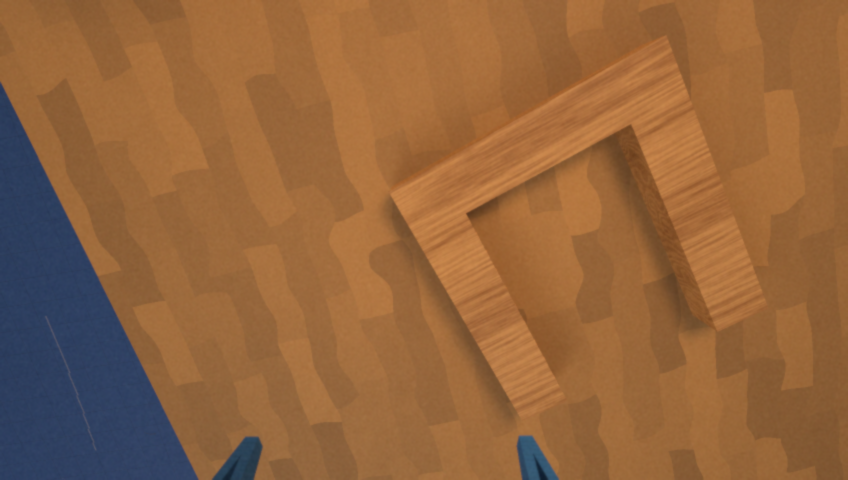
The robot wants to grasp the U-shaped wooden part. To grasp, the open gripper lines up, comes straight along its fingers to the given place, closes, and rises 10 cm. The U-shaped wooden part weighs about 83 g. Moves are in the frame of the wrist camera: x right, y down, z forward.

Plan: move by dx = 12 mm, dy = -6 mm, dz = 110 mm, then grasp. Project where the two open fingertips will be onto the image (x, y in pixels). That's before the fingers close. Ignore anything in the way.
(365, 328) and (492, 327)

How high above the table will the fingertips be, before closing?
-13 mm

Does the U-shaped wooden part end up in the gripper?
No

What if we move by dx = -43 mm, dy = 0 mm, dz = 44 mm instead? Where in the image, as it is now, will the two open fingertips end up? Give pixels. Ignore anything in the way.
(191, 383) and (374, 382)

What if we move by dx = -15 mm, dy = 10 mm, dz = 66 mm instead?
(287, 387) and (446, 387)
